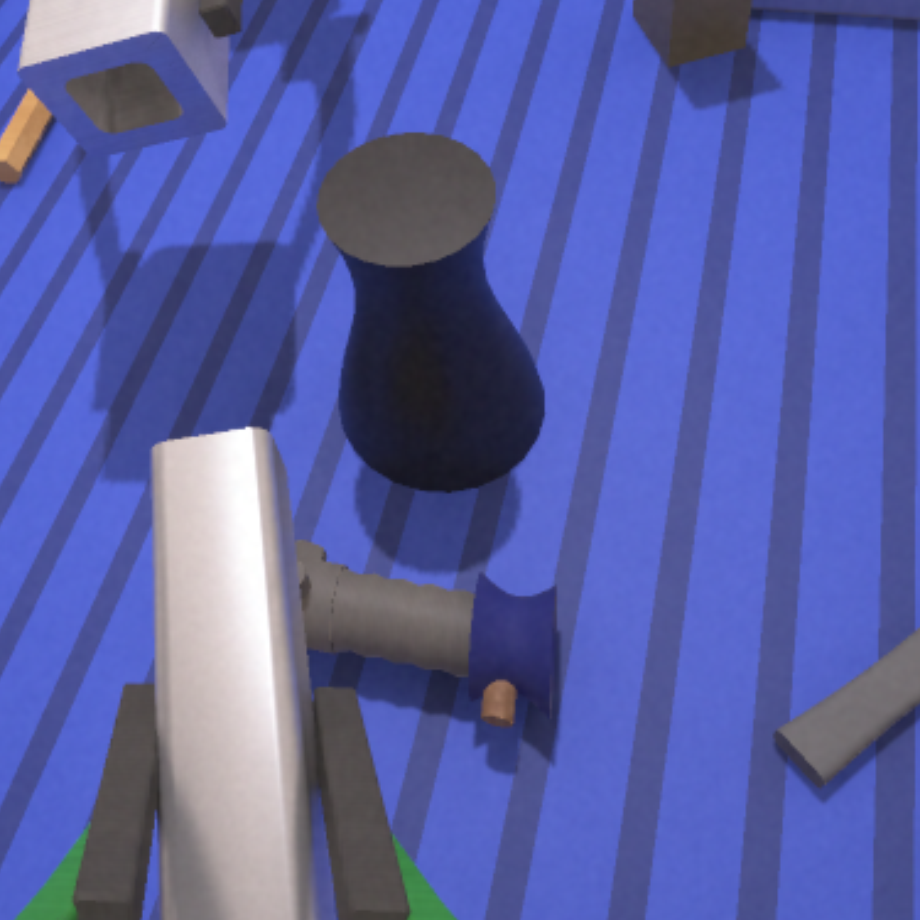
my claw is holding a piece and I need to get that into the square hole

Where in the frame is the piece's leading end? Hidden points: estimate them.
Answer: (220, 462)
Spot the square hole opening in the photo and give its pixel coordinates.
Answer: (124, 99)
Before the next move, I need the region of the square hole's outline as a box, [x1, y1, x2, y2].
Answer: [58, 58, 188, 136]
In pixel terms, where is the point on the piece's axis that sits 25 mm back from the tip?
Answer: (231, 636)
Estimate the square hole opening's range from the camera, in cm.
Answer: 20.1 cm
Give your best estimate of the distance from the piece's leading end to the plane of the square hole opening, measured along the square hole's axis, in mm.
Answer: 71.0
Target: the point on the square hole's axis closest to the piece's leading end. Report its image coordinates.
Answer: (88, 465)
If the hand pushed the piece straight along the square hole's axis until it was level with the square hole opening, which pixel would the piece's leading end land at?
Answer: (231, 89)
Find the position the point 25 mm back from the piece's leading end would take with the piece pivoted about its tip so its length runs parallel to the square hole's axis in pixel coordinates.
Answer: (215, 642)
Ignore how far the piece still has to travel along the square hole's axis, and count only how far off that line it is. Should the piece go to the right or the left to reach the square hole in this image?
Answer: The left
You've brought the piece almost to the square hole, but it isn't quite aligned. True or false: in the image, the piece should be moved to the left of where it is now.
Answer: True
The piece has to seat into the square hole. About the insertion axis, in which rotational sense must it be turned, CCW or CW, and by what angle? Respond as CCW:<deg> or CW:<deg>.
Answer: CCW:10
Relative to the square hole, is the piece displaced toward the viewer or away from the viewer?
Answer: Toward the viewer
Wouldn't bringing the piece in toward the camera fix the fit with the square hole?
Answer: No
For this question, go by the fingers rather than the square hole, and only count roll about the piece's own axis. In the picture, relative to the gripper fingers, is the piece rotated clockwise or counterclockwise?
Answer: It's rotated counterclockwise.
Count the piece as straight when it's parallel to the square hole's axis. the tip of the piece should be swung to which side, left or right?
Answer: right
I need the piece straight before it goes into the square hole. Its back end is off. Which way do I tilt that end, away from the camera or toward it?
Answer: Away from the camera.
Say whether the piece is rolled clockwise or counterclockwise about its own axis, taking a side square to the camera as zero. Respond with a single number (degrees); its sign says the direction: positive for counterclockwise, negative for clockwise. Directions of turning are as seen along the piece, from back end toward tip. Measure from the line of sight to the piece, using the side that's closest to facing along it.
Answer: 11
